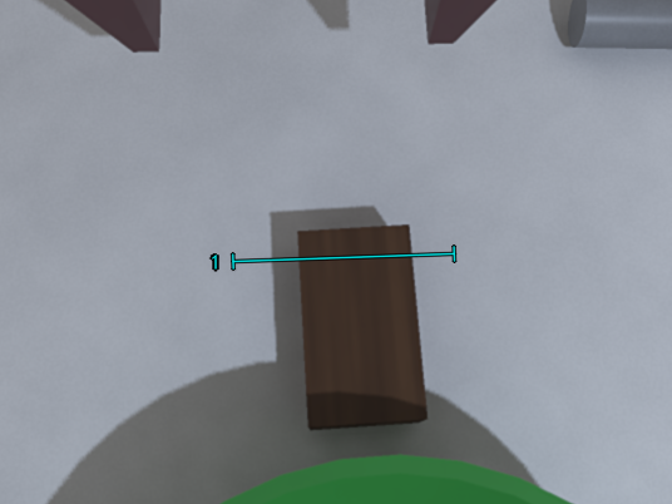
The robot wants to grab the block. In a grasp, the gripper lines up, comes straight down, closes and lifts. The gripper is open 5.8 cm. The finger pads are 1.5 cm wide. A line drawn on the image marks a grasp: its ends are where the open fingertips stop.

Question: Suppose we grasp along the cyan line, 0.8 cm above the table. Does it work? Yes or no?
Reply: Yes
